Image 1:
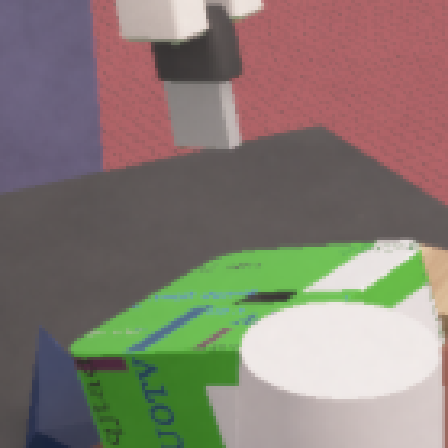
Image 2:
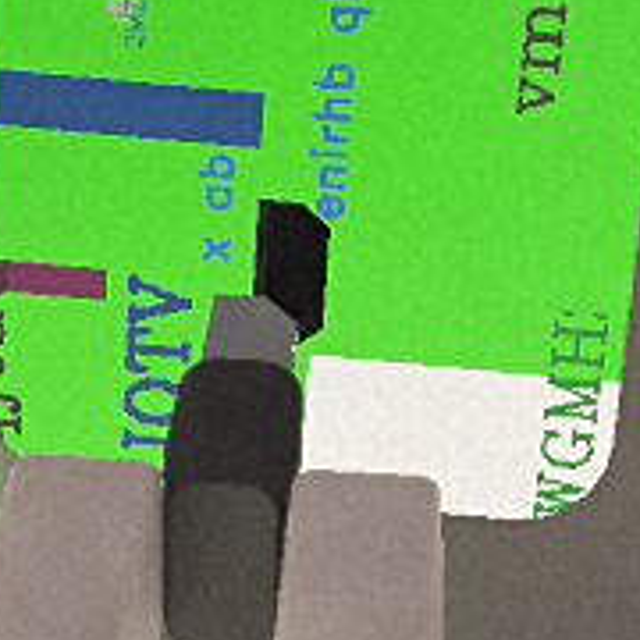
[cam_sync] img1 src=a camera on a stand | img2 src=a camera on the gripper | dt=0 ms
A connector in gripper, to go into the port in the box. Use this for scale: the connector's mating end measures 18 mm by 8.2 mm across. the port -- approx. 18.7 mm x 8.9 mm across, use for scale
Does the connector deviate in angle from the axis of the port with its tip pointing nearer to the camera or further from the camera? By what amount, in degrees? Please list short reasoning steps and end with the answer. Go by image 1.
If it were straight, the connector would be seen about 80° from end-on
It's seen about 76° from end-on
Its back end leans 80 - 76 = 4° nearer to the camera, so its tip points further from the camera
So: Further, 4°
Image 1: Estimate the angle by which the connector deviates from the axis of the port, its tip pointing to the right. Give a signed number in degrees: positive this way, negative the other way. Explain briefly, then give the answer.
Tip at [211, 144]
20 mm back along its center line: [198, 66]
If it were straight, that would be at [188, 67]
The difference has a component of 9.8 px to the right
At about 3.88 px/mm, that's 9.8 / 3.88 = 2.5 mm
Its back end leans asin(2.5 / 20) = 7° that way, so its tip points to the left
So: -7
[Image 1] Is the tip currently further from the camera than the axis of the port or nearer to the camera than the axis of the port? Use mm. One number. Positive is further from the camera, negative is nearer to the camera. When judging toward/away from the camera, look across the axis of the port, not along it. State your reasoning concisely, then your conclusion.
Image 1: tip at [211, 144], port at [267, 297]
Image 2: tip at [253, 374], port at [290, 275]
Let g be the gap along the axis, d the offset away from image 1's camera, and s the offset to the right in image 1
s ≈ -2.7 mm
In image 1 it looks 41.6 mm out along the axis: 0.97 g + 0.26 d = 41.6
In image 2 it looks 10.5 mm out along the axis: 0.33 g - 0.76 d + 0.57 s = 10.5
Solving: g = 42.2 mm, d = 2.5 mm
So: +2.5
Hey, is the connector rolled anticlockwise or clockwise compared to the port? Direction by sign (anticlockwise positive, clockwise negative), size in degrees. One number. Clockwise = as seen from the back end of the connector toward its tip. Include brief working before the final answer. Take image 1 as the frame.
Across its tip, its midline runs from [184, 142] to [239, 145]
Matched to the port, that would run from [184, 142] to [238, 146]
So it's rolled about 1° anticlockwise
So: +1
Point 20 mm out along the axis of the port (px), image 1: [246, 226]
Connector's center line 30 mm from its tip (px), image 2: [226, 544]
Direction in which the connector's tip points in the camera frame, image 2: [0.00, -0.43, 0.90]
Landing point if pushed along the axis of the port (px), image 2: [292, 247]
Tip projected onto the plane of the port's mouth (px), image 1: [257, 297]
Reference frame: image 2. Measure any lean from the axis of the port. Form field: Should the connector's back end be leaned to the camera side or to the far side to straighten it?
The back end should be leaned 7° to the camera side.
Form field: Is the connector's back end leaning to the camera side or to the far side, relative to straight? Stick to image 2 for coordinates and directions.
The back end leans 7° to the far side.
